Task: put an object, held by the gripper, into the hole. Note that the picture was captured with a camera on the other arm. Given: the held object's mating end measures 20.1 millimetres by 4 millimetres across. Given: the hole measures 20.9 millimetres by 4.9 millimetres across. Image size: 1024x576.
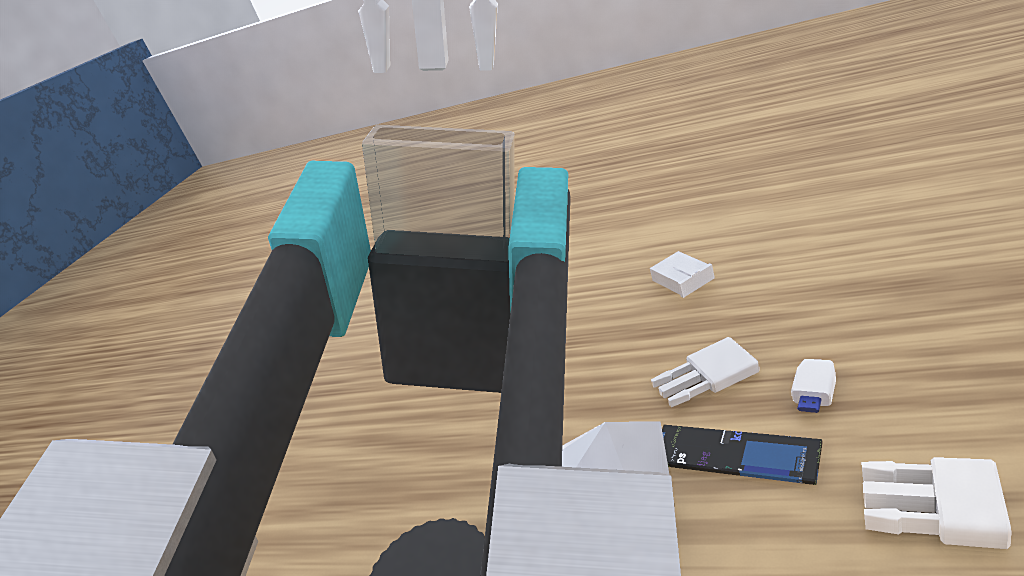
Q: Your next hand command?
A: Twist the object 5° clockwise, as seen from its back end. Then slide it straight in.
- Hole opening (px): (439, 135)
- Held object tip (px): (434, 67)
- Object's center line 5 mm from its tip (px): (431, 33)
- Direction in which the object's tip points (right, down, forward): [0.03, 0.84, 0.54]
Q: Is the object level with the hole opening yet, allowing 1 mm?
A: No
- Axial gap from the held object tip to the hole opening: 11 mm
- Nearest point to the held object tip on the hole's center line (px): (434, 67)
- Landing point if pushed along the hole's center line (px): (438, 135)
